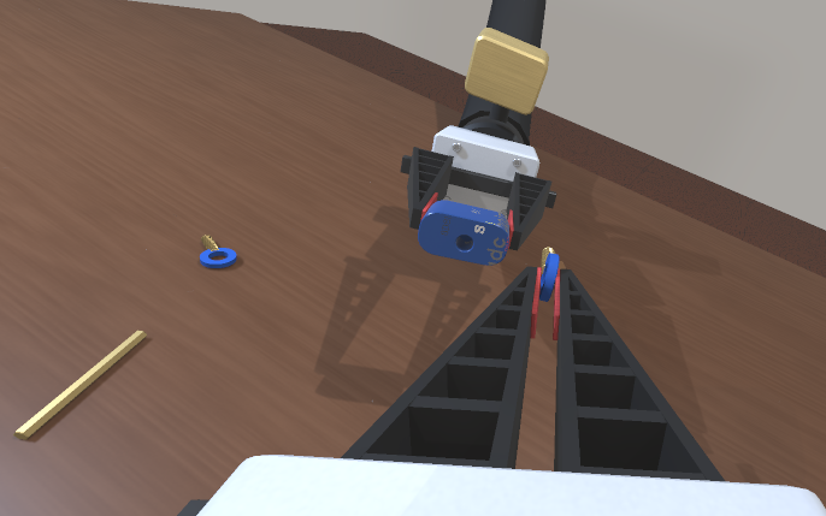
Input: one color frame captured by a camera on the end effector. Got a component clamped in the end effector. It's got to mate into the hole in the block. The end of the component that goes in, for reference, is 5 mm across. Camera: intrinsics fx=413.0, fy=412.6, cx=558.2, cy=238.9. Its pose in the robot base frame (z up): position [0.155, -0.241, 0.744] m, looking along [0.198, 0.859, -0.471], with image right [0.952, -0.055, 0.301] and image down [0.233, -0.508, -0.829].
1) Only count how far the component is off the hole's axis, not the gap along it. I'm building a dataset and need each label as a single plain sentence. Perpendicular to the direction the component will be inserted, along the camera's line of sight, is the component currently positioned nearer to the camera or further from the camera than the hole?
It is positioned further from the camera.
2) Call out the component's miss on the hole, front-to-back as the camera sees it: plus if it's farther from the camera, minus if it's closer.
+2 mm
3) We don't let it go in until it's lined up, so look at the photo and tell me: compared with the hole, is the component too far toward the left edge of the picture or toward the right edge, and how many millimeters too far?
Toward the right edge, 30 mm
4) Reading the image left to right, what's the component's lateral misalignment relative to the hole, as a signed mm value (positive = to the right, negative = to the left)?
+30 mm
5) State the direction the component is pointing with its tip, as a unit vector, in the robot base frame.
[0.09, 0.98, -0.16]
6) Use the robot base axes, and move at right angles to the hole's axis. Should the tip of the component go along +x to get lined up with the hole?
no
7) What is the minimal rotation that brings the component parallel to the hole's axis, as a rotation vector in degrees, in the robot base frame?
[-1, 1, 5]
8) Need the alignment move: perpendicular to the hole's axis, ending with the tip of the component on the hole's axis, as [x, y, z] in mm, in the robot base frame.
[-29.8, -0.9, -4.5]
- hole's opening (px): [464, 243]
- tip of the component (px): [548, 253]
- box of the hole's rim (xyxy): [455, 235, 473, 251]
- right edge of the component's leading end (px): [555, 253]
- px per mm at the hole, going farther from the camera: 2.6
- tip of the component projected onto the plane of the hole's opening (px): [548, 250]
